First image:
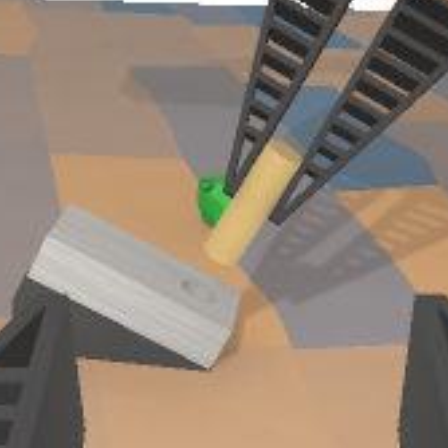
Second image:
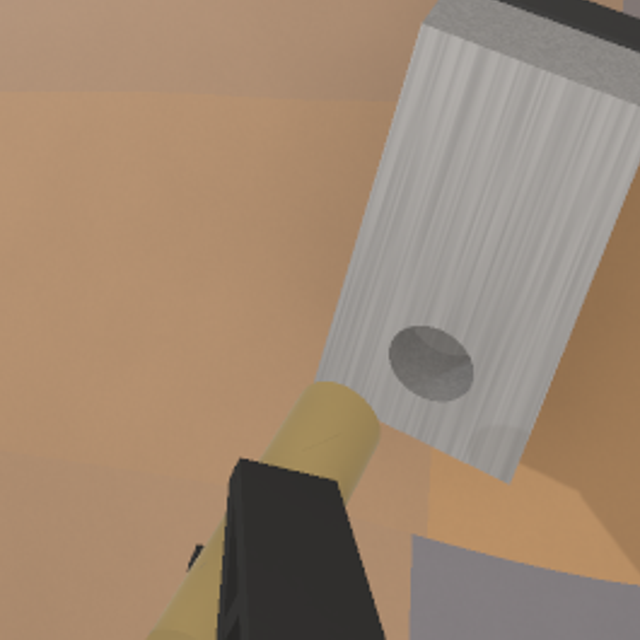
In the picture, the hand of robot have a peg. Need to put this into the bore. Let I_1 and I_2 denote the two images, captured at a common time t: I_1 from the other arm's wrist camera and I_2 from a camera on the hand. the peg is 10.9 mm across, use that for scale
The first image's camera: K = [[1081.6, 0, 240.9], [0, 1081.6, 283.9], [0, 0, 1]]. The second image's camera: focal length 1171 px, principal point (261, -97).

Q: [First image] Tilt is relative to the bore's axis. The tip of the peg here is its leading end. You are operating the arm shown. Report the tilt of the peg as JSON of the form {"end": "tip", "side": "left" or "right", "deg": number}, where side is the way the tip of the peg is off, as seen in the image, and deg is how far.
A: {"end": "tip", "side": "left", "deg": 3}
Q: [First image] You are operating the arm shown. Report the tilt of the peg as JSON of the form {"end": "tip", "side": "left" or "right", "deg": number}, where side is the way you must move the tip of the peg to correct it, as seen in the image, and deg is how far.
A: {"end": "tip", "side": "right", "deg": 3}
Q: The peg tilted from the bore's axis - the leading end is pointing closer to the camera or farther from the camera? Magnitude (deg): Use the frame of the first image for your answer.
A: Farther, 3°
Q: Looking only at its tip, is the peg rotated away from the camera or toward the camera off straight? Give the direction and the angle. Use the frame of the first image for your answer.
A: Away from the camera, 3°
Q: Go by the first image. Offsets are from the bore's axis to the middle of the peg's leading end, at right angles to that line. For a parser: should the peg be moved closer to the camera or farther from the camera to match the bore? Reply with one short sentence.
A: It should be moved farther from the camera.
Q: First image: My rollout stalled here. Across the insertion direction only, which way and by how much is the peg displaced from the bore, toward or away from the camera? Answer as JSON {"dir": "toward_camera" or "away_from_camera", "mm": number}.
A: {"dir": "toward_camera", "mm": 7}
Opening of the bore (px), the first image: (199, 291)
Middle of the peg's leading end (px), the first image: (220, 254)
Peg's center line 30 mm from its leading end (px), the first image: (273, 170)
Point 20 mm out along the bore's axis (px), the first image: (229, 237)
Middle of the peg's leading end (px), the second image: (338, 419)
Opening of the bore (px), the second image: (430, 364)
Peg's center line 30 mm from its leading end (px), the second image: (223, 621)
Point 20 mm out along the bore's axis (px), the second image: (387, 470)
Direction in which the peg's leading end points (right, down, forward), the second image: [0.44, -0.30, 0.84]
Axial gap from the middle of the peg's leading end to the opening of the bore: 17 mm
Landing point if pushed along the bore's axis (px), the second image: (379, 335)
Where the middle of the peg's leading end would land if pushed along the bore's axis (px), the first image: (193, 300)
